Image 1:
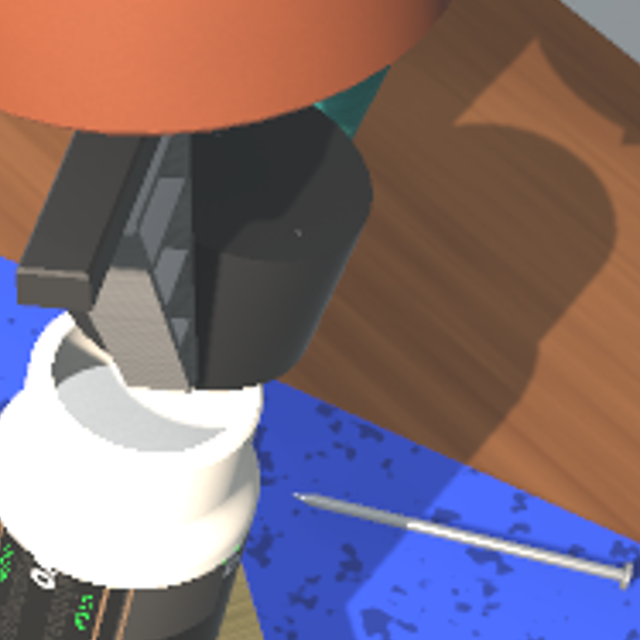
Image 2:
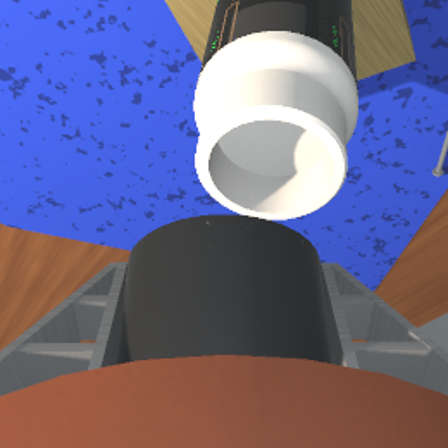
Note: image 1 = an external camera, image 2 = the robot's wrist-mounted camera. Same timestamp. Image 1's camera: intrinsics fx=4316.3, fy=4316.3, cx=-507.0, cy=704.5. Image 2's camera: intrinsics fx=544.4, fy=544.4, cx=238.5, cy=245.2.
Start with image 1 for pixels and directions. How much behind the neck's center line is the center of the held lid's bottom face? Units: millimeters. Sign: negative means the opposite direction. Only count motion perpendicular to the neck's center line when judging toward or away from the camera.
-8

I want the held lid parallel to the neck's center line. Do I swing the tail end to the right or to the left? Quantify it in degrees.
left, 7 deg

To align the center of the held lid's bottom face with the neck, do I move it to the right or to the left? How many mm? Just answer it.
left, 2 mm

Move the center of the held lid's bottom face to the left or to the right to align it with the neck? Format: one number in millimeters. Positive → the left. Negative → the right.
2

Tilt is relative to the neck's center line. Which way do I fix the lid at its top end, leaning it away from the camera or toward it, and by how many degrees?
Toward the camera, 6°

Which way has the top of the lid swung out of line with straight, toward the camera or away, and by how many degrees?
Away from the camera, 6°
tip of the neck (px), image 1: x=147, y=379
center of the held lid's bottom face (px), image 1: x=182, y=294
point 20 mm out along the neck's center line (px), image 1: x=170, y=288
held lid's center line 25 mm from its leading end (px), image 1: x=237, y=165
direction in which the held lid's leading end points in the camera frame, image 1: [-0.18, 0.63, 0.75]
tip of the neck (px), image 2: x=270, y=170
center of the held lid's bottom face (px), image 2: x=224, y=269
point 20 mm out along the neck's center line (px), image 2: x=264, y=237
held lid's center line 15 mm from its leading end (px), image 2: x=224, y=339
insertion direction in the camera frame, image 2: [0.09, -0.77, 0.63]
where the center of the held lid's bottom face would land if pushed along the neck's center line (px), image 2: x=237, y=175
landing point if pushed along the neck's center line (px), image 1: x=149, y=419

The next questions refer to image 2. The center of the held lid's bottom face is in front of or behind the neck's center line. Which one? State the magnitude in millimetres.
behind, 3 mm
